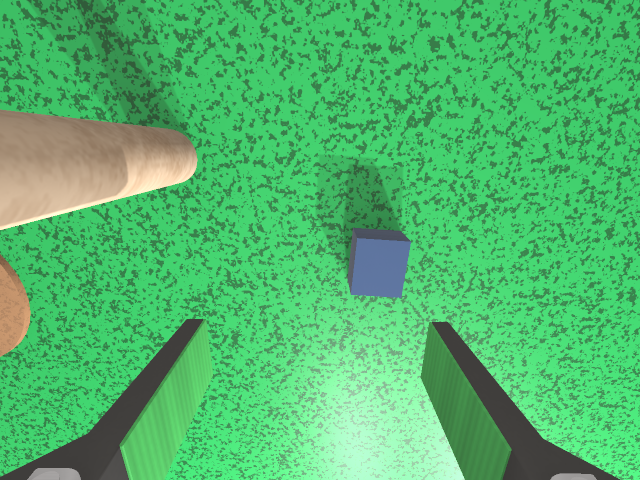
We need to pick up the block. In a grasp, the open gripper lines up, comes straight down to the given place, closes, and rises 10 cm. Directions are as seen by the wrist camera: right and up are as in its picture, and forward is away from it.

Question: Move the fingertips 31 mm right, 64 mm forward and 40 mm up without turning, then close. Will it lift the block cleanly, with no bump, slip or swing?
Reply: Yes.

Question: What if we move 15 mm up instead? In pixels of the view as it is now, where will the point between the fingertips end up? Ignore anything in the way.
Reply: (318, 302)

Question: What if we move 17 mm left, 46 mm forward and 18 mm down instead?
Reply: (282, 350)

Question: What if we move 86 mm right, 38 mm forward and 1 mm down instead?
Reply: (506, 319)

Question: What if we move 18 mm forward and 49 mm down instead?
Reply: (317, 458)

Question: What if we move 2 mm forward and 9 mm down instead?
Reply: (317, 373)

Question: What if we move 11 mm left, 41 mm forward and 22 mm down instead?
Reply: (294, 363)
